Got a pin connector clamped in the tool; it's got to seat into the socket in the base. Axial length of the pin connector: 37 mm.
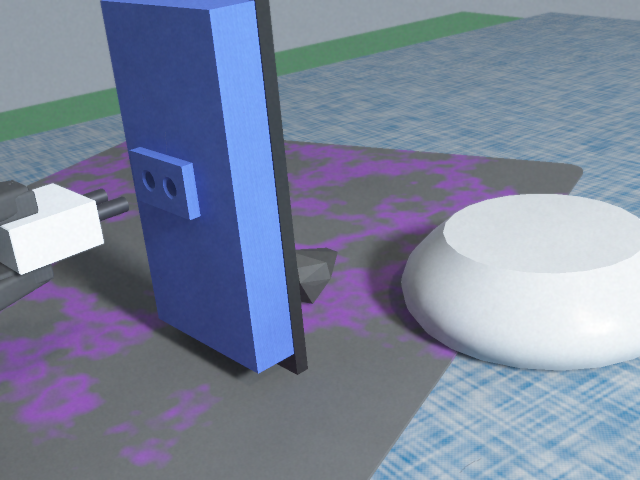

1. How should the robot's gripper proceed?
It's lined up and straight, so guide it straight in.
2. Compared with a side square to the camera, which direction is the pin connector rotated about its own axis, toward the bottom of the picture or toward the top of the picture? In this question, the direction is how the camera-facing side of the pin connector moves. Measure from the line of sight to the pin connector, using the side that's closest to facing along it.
Down
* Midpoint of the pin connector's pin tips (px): [114, 199]
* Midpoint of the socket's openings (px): [158, 184]
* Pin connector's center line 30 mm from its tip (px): [20, 232]
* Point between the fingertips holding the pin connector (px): [34, 230]
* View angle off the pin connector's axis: 65°
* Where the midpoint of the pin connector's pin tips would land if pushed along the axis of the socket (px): [159, 184]
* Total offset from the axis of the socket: 0.1 mm
